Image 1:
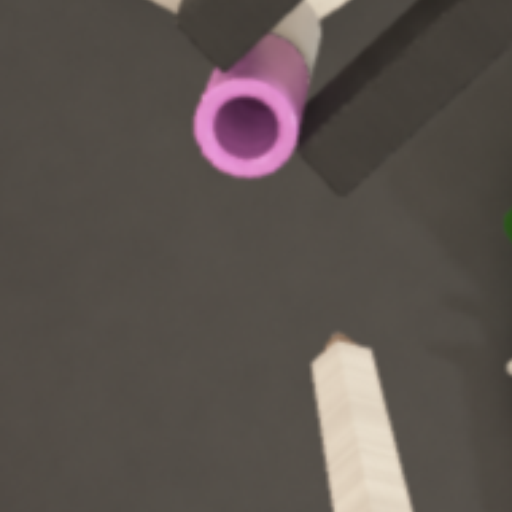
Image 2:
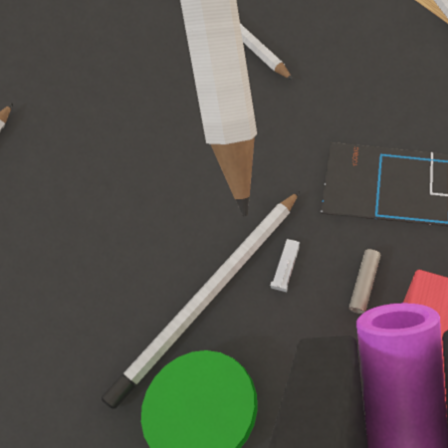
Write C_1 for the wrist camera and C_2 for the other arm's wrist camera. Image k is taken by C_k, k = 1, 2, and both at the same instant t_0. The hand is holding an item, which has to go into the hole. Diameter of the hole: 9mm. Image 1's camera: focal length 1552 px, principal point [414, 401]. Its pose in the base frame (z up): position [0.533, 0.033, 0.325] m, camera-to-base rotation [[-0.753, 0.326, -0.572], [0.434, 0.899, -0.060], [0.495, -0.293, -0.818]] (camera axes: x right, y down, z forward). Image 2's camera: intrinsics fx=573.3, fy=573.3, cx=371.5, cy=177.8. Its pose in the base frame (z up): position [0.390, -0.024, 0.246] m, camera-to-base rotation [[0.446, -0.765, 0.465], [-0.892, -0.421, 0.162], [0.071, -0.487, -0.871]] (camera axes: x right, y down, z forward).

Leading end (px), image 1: [337, 334]
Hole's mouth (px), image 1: [245, 129]
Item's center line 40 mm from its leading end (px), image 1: [363, 461]
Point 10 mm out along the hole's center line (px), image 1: [237, 154]
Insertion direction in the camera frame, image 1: [0.01, -0.47, 0.88]
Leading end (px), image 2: [245, 215]
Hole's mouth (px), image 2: [397, 316]
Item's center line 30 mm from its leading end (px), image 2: [215, 37]
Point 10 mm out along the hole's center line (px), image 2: [393, 258]
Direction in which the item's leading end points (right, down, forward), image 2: [0.10, 0.96, 0.27]
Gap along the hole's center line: 18.0 mm
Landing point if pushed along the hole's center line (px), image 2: [256, 315]
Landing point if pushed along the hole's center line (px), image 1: [344, 280]

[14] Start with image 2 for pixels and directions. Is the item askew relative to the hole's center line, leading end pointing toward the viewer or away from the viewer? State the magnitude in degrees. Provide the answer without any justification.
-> Away, 9°

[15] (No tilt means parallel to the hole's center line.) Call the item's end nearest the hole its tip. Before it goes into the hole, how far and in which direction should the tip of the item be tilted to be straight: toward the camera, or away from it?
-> 9° toward the camera

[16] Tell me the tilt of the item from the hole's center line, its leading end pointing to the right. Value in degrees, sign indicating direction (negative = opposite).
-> 2

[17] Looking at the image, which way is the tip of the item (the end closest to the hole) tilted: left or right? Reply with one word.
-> right

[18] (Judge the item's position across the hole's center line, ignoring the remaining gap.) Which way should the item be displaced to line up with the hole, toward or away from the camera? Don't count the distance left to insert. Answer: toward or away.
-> toward

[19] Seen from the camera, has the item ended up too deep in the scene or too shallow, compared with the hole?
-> Too deep

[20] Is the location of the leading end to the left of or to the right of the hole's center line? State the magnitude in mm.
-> Left, 24.0 mm

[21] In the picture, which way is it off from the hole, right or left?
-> left

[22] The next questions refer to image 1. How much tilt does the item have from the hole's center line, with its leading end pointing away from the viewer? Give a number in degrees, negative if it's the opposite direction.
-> 7
